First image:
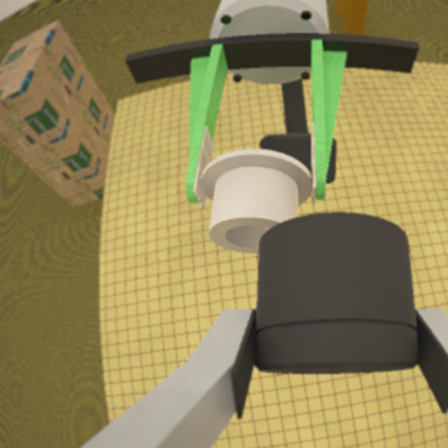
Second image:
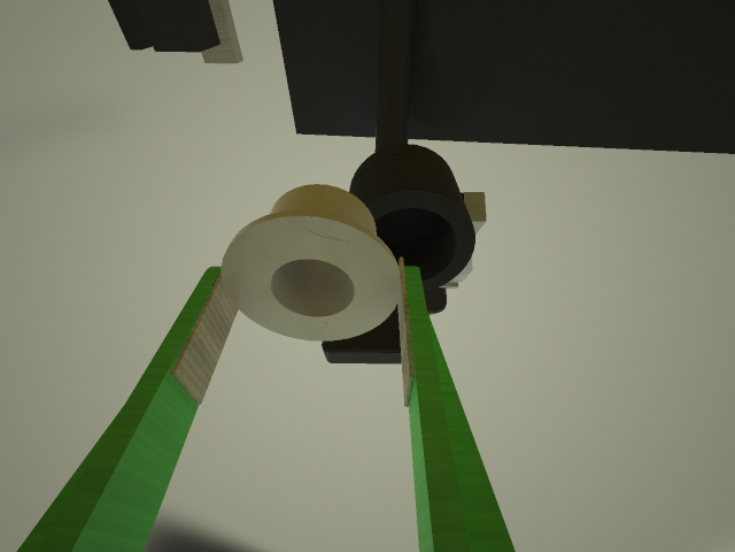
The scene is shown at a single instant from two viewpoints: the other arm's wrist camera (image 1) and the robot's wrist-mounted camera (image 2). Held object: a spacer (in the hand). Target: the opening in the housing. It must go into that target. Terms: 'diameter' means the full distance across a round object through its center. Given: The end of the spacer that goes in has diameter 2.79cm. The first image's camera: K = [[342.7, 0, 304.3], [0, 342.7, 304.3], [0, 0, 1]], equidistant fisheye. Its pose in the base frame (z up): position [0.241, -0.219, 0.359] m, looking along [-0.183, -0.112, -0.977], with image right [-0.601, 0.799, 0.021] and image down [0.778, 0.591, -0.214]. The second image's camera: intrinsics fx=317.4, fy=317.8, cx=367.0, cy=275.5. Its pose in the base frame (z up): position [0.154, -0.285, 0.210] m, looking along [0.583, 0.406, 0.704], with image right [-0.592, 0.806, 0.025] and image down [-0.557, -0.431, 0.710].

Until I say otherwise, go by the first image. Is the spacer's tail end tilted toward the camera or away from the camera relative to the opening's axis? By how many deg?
toward, 1 deg

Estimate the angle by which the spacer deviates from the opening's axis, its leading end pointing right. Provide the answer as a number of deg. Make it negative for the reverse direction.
-1

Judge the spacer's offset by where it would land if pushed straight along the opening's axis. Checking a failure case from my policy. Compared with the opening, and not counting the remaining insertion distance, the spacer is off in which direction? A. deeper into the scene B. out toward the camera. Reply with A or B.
A

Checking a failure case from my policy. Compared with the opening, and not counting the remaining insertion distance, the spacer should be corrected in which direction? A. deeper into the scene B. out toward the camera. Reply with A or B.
B
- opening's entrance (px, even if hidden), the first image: [333, 247]
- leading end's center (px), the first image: [253, 237]
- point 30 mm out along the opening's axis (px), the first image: [329, 159]
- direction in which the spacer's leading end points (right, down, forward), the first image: [-0.01, 0.97, -0.23]
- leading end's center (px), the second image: [322, 233]
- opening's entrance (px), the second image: [408, 249]
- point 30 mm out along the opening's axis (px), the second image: [418, 328]
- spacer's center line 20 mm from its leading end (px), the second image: [313, 288]
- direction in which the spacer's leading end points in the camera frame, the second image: [0.00, -0.70, 0.72]
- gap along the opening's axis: 9.2 mm
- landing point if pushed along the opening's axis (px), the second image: [326, 214]
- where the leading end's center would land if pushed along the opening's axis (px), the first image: [251, 264]

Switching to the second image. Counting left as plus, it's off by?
24.3 mm

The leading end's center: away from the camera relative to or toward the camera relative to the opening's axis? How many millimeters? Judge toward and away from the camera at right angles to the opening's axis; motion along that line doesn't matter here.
toward, 12.3 mm

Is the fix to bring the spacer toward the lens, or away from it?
Away from the lens, 12.3 mm.

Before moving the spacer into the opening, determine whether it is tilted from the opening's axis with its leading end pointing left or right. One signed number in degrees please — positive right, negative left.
-1
